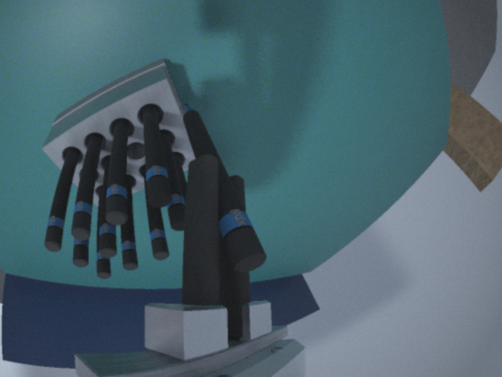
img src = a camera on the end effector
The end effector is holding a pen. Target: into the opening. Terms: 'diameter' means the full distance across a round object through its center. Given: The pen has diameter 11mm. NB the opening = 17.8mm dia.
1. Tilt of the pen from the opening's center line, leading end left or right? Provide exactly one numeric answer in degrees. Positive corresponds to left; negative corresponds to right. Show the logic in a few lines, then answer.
Leading end at (185, 104)
50 mm back along its center line: (200, 141)
If it were straight, that would be at (202, 143)
The difference has a component of 1.3 px left
At about 1.89 px/mm, that's 1.3 / 1.89 = 0.7 mm
Its rear end leans asin(0.7 / 50) = 1° that way, so its leading end points right
=> -1
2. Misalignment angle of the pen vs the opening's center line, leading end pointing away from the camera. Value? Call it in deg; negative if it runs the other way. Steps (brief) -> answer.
If it were straight, the pen would be seen about 27° from end-on
It's seen about 25° from end-on
Its rear end leans 27 - 25 = 2° toward the camera, so its leading end points away from the camera
=> +2
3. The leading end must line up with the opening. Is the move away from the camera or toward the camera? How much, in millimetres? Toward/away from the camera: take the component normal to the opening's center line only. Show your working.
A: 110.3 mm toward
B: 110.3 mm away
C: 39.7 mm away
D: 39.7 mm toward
Leading end at (185, 104), opening at (136, 152)
Gap along the axis ≈ 7.9 mm
Pushed straight in, it lands at (184, 99)
Its miss has a component of 44.1 px toward the camera
Scale that way ≈ 1.11 px/mm
Offset = 44.1 / 1.11 = 39.7 mm
=> C
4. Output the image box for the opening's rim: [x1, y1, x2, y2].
[125, 143, 146, 160]
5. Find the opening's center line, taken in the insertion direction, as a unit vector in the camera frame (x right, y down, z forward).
[-0.32, -0.70, 0.63]
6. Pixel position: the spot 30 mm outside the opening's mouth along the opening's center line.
(136, 176)
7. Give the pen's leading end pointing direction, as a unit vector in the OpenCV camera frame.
[-0.31, -0.68, 0.66]
